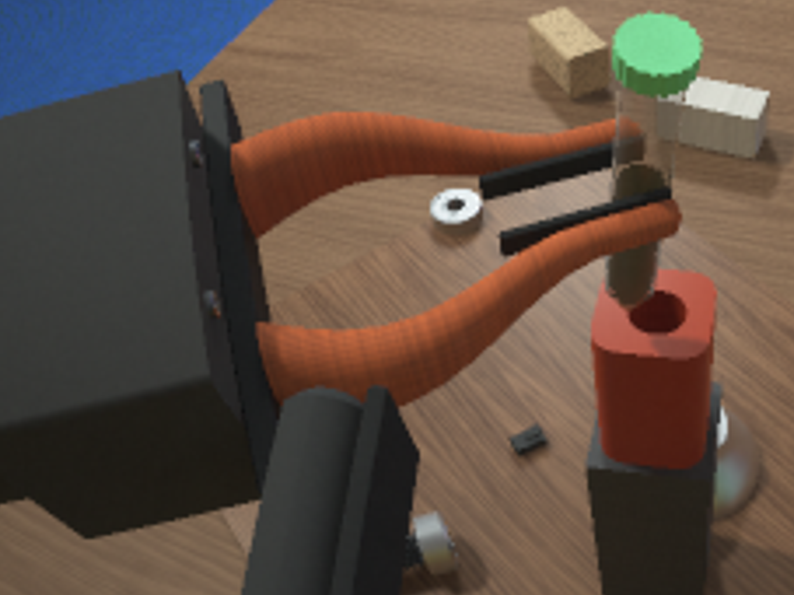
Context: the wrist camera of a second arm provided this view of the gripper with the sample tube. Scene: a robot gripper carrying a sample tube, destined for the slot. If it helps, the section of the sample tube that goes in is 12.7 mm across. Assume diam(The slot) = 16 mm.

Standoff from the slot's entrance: 10.3 mm
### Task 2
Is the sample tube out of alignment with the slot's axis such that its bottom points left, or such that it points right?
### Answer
Left
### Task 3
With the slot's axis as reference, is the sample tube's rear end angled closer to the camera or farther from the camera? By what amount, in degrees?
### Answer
Closer, 12°
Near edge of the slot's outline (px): [658, 334]
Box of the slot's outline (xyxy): [627, 290, 687, 334]
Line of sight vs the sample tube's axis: 30°
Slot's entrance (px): [657, 312]
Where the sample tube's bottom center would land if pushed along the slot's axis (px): [628, 331]
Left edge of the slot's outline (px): [627, 313]
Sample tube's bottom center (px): [627, 305]
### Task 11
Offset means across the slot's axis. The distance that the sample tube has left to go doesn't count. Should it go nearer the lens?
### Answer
No
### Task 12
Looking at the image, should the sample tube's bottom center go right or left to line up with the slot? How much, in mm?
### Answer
Right, 7.8 mm
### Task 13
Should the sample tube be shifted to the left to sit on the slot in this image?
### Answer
No
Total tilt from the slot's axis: 13°
